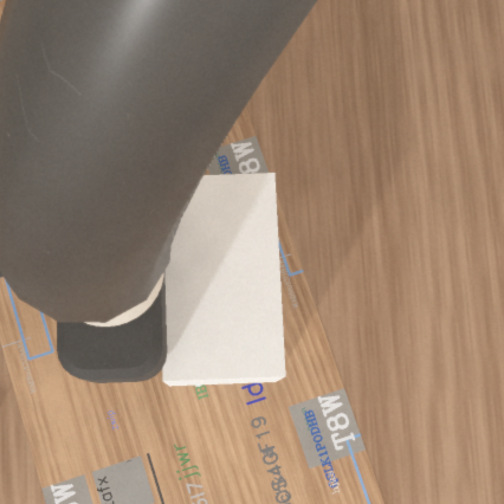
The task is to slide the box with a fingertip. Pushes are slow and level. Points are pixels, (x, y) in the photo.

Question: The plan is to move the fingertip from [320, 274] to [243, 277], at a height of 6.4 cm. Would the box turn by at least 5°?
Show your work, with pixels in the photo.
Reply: In the photo, it goes mostly left.
The center of mass is at [219, 284]. Projected to the push's height, it's at [219, 278].
The push's line passes through the center of mass.
Pushing left, through the center of mass, slides it with almost no turn.
Answer: No
